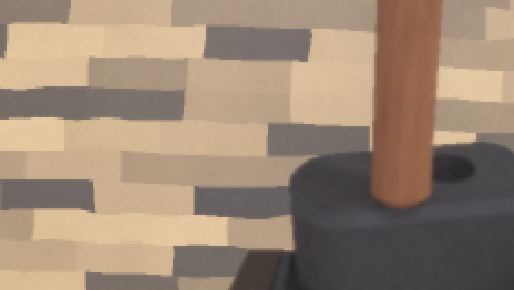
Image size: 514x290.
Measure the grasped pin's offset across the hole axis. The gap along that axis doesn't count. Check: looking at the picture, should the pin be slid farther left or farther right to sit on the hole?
Farther right

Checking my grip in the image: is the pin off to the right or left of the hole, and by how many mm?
Left, 6.7 mm

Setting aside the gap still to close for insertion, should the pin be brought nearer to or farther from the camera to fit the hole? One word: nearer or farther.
farther

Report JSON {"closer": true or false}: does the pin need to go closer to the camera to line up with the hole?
{"closer": false}

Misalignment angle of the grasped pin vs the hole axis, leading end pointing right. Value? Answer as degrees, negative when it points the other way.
-1.5
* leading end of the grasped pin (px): (400, 199)
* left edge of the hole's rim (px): (416, 166)
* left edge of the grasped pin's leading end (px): (381, 198)
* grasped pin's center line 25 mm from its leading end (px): (408, 30)
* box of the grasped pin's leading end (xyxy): [381, 190, 419, 208]
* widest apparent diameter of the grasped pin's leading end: 38 px
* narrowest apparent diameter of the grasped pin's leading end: 18 px
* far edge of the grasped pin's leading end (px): (400, 190)
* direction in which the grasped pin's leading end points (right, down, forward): [-0.06, 0.87, 0.49]
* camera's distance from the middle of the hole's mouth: 12.5 cm
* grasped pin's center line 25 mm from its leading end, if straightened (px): (403, 33)
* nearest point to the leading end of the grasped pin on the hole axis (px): (446, 166)
